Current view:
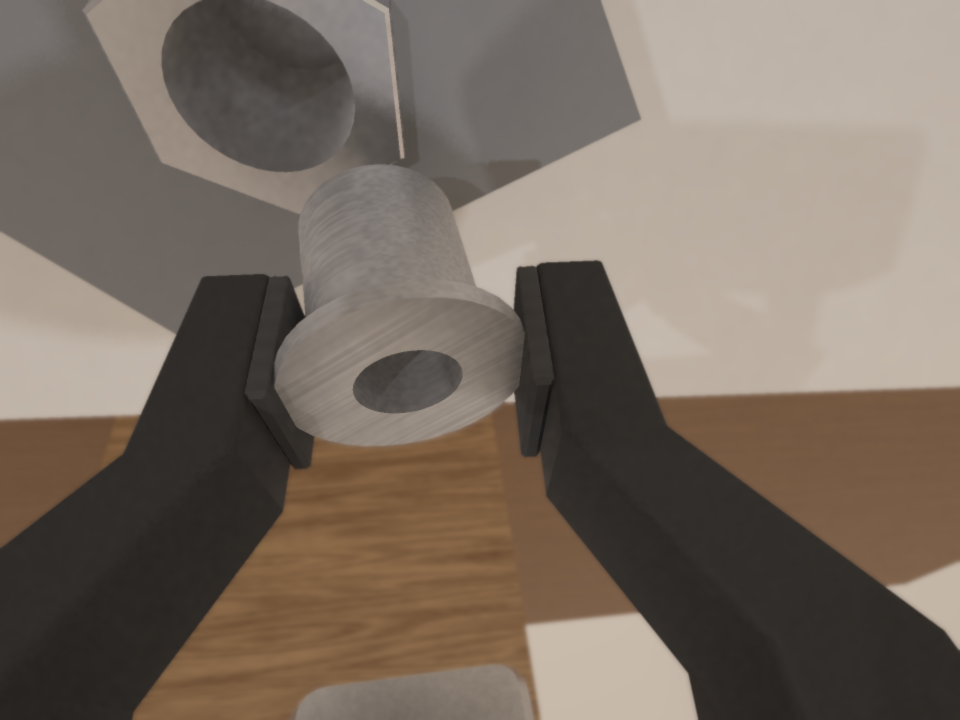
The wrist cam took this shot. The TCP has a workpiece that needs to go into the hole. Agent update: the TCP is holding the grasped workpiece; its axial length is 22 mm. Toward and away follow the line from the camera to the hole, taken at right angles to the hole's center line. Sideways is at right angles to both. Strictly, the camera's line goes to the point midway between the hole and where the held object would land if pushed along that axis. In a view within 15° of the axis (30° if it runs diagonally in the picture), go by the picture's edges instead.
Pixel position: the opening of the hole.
[262, 95]
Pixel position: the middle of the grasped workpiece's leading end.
[378, 230]
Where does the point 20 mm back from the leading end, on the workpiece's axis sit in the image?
[405, 367]
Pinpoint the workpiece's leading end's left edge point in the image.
[299, 221]
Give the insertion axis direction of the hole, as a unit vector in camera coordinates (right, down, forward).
[-0.06, -0.82, 0.58]
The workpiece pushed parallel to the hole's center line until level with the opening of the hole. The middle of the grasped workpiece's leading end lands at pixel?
[381, 188]
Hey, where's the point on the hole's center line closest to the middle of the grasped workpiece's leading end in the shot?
[249, 137]
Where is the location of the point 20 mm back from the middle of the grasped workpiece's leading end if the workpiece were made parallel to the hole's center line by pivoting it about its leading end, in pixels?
[369, 371]
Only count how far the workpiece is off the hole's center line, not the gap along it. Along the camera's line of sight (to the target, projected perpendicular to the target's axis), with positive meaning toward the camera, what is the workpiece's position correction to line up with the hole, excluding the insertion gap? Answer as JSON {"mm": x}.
{"mm": 8.0}
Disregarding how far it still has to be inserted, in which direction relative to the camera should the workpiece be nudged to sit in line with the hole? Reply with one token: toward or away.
toward
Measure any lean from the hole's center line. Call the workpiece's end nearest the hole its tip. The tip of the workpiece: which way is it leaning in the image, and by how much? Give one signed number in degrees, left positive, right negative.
10°
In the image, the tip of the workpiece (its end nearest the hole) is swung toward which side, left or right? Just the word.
left
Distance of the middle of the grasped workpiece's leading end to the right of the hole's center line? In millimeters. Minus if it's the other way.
14.5
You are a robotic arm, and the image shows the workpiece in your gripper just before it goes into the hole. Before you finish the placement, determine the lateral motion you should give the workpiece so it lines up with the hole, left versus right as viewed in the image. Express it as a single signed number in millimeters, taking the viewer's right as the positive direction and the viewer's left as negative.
-14.5 mm
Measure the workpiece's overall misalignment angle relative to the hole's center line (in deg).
10°
